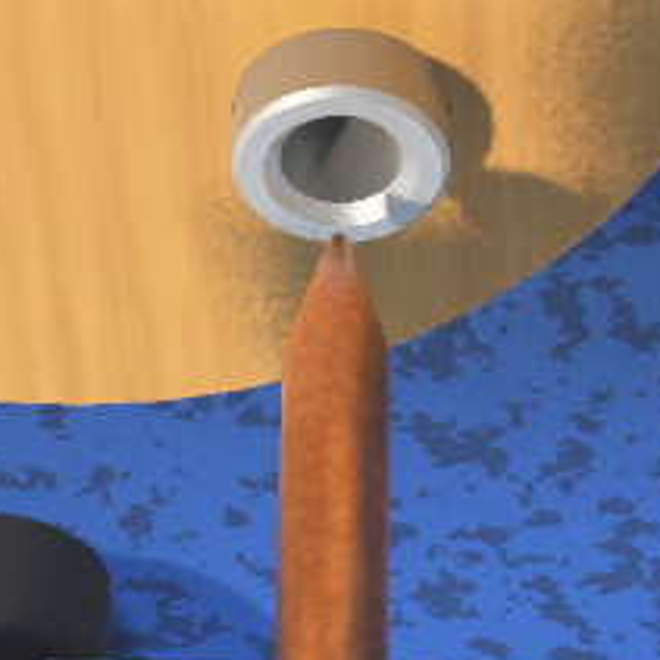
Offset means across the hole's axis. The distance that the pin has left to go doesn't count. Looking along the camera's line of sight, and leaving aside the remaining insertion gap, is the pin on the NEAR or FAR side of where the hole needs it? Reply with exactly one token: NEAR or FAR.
FAR

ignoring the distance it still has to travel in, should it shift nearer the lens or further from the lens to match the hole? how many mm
nearer the lens, 1 mm

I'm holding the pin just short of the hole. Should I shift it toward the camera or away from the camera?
I should shift it toward the camera.
